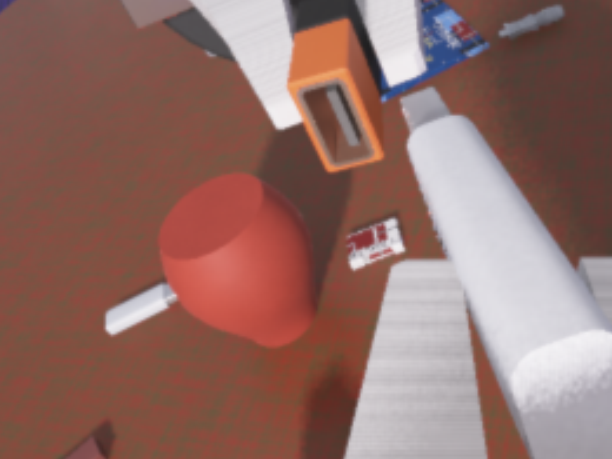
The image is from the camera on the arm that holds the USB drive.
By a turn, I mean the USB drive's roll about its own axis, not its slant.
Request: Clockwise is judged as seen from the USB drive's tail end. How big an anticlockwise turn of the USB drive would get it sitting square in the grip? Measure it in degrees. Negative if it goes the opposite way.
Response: -17.6
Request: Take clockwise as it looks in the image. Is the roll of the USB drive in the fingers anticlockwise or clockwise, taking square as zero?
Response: Anticlockwise
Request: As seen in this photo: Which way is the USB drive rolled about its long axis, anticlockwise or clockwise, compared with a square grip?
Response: Anticlockwise
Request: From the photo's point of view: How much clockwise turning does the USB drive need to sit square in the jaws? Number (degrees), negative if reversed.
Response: 17.6
